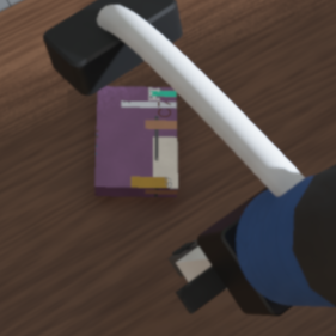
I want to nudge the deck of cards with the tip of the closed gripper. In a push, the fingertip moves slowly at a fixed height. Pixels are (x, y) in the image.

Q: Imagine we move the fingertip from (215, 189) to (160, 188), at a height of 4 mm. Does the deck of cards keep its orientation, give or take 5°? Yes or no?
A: No
